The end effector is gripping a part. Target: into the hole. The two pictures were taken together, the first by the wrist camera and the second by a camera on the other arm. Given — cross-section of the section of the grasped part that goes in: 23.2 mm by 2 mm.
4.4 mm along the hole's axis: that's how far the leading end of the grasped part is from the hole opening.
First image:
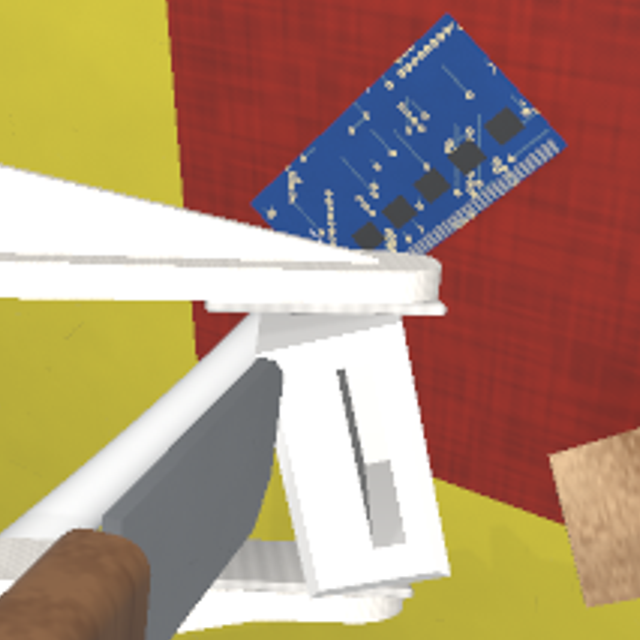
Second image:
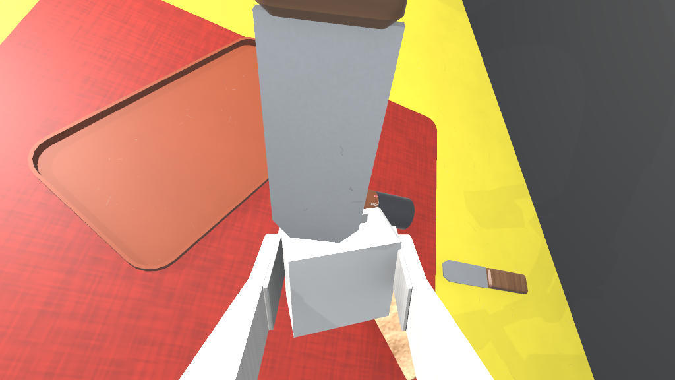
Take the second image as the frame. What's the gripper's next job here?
Tilt the part's back end 3° to the left and 14° further from the camera, pivoting on its tip. Turn it 19° anticlockwise, as seen from its back end. Shift the part 5.6 mm to the right and 12.7 mm further from the camera. Then slide it straight in.

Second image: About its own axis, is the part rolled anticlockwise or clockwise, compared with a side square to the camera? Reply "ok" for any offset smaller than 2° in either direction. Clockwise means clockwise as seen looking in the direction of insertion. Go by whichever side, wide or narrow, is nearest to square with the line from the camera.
clockwise

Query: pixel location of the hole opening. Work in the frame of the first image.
[372, 458]

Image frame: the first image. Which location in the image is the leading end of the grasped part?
[274, 424]

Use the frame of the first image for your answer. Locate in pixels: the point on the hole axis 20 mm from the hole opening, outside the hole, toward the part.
[378, 510]

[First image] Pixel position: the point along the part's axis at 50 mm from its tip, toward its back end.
[139, 582]

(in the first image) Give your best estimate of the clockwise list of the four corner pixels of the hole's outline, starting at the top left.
[336, 370], [371, 362], [407, 543], [373, 549]

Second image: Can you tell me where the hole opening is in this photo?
[333, 223]

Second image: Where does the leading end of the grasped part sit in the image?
[315, 238]

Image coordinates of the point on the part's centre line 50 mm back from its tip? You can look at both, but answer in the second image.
[325, 76]

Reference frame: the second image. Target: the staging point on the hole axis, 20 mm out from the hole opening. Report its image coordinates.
[335, 169]

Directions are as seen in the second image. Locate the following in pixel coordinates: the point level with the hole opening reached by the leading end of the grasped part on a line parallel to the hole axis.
[315, 250]

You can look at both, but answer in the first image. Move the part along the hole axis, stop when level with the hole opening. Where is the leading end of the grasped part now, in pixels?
[274, 415]

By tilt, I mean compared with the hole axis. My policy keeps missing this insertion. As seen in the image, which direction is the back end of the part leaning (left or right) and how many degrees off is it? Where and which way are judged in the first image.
Left, 15 degrees
